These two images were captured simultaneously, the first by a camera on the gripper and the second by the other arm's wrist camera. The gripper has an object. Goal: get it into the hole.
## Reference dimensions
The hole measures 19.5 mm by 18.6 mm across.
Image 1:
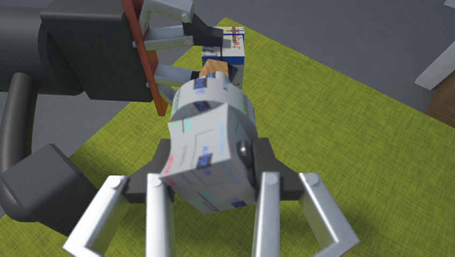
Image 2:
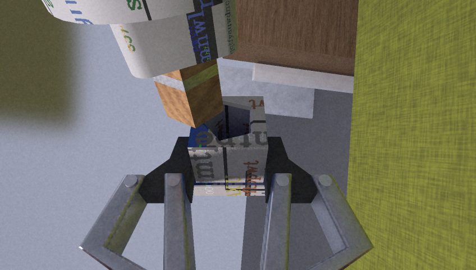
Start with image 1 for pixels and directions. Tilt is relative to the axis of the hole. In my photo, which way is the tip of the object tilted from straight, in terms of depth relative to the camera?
Away from the camera
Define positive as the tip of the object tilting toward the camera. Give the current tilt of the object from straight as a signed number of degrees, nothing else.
-4
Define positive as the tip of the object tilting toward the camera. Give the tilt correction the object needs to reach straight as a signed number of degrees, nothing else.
4
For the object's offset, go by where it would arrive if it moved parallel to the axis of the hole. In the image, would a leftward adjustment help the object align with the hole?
No
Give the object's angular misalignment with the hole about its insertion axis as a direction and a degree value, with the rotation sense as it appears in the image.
anticlockwise 24 deg
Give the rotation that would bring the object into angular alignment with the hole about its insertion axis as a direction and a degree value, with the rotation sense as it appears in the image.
clockwise 24 deg
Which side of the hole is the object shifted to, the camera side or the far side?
The camera side, 10.6 mm.
